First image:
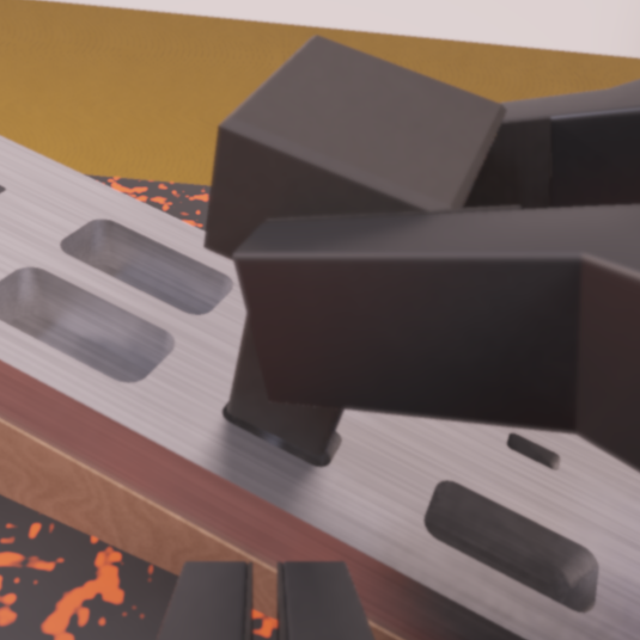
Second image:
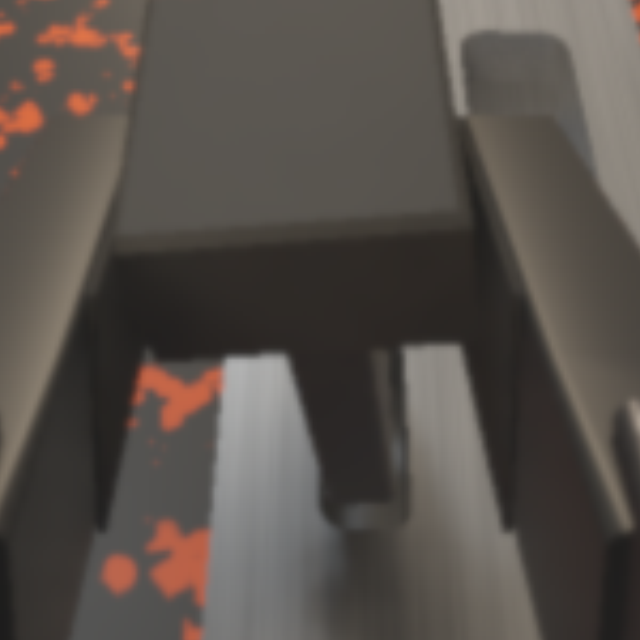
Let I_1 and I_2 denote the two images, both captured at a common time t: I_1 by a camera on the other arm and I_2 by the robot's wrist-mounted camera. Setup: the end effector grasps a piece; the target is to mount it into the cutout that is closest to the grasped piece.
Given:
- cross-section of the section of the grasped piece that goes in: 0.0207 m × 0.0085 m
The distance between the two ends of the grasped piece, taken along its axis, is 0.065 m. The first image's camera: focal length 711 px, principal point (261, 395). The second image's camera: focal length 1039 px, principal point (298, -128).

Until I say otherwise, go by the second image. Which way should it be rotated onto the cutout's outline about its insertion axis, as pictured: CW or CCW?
CW
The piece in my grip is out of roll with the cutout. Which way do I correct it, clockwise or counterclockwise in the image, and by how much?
Clockwise, by 2°.
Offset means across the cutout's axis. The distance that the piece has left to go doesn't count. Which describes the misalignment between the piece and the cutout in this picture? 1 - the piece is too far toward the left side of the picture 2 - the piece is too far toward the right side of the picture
1
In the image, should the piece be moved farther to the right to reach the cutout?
Yes
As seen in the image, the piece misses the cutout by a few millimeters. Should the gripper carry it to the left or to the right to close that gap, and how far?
To the right, 1 mm
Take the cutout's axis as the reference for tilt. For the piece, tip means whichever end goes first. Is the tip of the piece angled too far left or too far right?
Too far right
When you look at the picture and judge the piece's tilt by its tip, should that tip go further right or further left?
The tip should go further left.
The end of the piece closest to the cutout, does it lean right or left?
It leans right.
